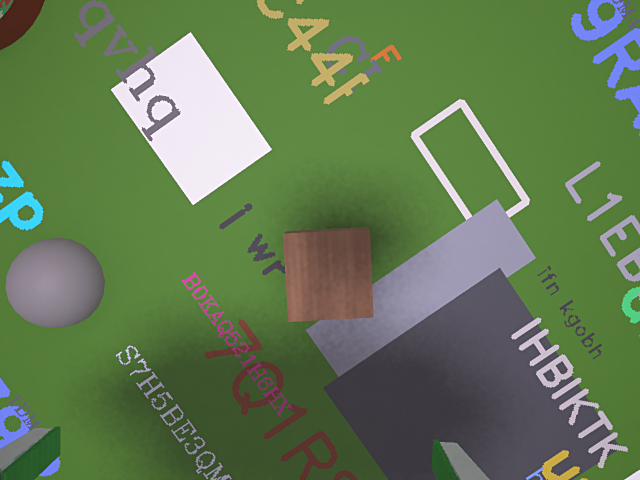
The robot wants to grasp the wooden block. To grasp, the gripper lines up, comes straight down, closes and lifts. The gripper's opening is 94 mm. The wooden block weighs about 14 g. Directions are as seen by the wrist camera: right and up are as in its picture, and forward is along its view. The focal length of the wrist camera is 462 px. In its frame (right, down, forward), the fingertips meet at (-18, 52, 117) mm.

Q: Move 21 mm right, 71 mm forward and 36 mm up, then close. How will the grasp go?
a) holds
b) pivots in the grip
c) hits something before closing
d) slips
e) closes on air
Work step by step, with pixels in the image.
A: Open fingertips: (211, 276) and (442, 285)
Their height above the table: 10 mm
Way in: clear.
The fingers overlap it by 11 mm from their tips.
Width at the pads: 33 mm
Once gripped, the pads press on it about 5° from head-on.
Weight: about 14 g
Center of mass: (328, 272), 4 mm horizontally from the middle of where it's gripped
The pads can hold that.
Answer: a

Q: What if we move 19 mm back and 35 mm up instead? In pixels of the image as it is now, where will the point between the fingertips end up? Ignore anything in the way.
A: (234, 324)

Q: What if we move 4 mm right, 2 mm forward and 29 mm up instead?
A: (262, 329)

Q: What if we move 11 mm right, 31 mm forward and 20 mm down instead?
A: (296, 465)

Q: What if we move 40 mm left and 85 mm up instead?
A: (87, 110)

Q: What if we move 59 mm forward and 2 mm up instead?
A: (271, 373)

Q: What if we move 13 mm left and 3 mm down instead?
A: (194, 458)

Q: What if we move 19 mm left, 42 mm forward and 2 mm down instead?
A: (210, 396)
